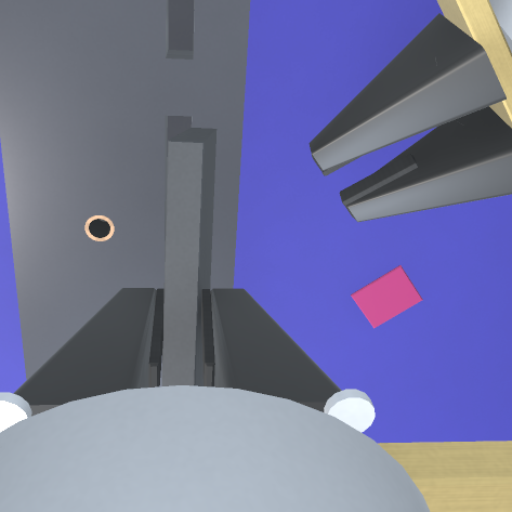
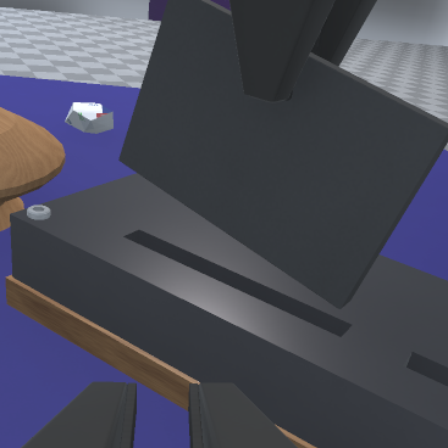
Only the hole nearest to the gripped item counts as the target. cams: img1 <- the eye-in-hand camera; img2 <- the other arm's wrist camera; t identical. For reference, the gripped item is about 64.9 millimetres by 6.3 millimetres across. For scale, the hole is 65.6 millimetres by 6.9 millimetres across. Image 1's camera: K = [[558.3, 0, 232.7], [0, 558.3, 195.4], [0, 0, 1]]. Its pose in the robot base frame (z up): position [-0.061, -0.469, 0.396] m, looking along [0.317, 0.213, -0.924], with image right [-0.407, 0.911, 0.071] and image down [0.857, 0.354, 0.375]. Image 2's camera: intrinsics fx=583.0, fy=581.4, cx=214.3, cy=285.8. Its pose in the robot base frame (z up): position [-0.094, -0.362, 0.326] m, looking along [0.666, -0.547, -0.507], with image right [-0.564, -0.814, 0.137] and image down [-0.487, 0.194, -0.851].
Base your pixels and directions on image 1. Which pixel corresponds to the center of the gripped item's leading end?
(199,255)
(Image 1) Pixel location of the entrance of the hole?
(176,229)
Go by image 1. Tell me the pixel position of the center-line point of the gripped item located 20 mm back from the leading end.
(191,280)
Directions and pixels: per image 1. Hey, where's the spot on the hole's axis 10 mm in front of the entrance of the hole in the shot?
(176,245)
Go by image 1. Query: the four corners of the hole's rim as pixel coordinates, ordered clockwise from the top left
(165,115), (191,116), (186,326), (164,326)
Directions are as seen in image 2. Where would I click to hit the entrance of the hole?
(228,277)
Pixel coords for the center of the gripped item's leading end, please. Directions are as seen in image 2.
(227,227)
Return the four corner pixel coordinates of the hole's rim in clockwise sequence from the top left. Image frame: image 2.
(122,236), (139,229), (352,324), (341,337)
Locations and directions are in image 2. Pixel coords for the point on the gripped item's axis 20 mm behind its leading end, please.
(261,149)
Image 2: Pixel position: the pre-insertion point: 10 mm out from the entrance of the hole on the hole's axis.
(235,242)
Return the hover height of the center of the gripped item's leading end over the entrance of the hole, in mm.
16
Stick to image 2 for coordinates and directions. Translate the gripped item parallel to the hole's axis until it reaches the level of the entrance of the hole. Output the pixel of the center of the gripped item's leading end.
(217,286)
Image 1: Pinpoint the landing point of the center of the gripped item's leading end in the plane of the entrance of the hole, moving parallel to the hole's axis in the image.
(198,228)
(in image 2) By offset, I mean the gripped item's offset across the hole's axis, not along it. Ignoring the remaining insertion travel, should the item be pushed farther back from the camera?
Yes.
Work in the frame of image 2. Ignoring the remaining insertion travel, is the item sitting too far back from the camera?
No.
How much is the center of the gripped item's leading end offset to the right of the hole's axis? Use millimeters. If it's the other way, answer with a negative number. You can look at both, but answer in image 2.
-2
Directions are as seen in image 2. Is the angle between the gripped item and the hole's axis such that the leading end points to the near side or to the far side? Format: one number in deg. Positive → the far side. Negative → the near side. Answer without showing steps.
0
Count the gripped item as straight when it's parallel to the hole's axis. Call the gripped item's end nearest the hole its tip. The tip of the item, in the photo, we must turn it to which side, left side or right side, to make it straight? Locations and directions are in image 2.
right
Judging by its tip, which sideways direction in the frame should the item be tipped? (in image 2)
Right
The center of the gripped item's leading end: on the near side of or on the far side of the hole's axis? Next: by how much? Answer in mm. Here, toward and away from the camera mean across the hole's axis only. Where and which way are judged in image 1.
1 mm to the near side
